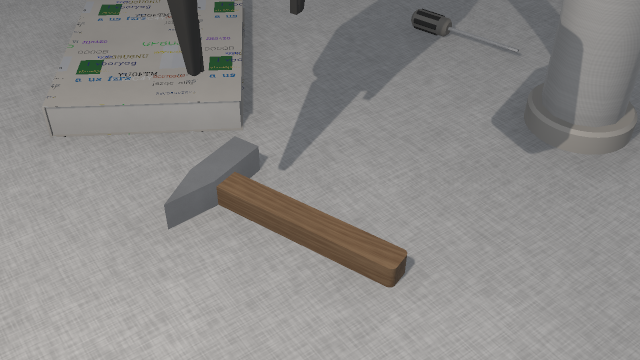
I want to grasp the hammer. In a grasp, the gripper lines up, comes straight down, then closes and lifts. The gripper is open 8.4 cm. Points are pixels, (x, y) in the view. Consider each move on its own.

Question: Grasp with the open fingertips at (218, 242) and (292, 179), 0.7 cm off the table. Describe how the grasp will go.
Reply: It's held firmly, and lifts cleanly.

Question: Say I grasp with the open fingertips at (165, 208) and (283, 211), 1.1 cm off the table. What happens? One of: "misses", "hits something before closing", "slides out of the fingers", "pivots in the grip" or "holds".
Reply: hits something before closing

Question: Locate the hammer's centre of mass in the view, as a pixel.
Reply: (225, 181)
